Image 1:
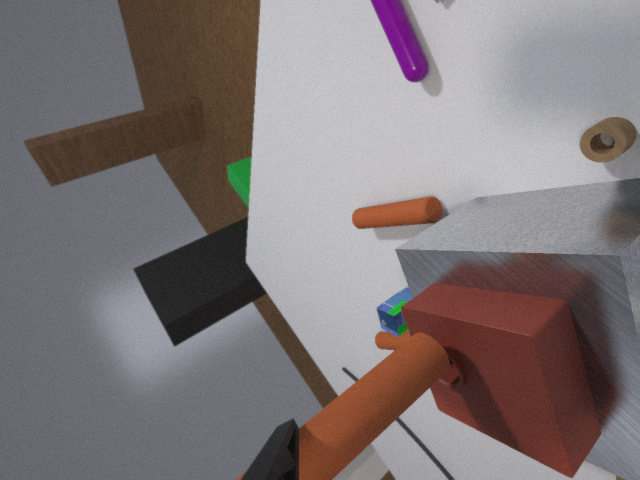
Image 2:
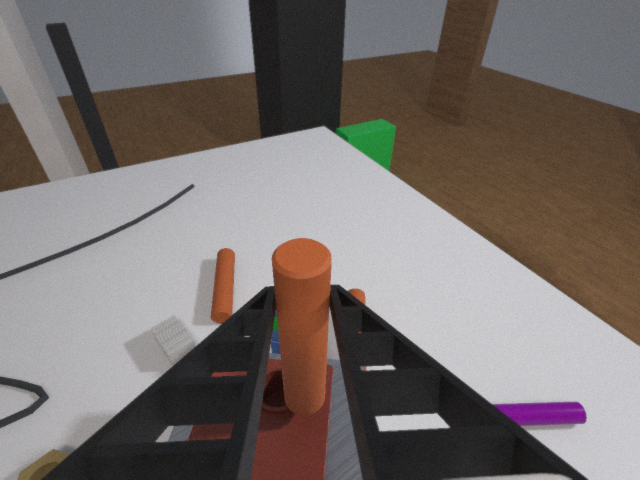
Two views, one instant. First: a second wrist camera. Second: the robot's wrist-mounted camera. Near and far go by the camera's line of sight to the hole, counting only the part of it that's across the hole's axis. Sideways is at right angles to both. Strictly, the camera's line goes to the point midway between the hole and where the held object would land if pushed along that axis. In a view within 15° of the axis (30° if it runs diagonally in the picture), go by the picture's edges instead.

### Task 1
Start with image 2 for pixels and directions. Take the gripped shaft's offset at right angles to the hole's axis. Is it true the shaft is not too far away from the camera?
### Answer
Yes
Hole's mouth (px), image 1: [439, 366]
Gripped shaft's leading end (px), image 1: [432, 350]
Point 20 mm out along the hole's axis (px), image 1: [414, 389]
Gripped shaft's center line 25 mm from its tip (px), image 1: [397, 381]
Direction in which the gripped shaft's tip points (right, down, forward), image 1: [0.78, -0.42, 0.45]
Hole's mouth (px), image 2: [277, 387]
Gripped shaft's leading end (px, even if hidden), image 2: [304, 396]
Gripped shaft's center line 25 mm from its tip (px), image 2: [304, 371]
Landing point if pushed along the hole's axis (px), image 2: [304, 402]
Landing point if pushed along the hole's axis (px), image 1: [441, 342]
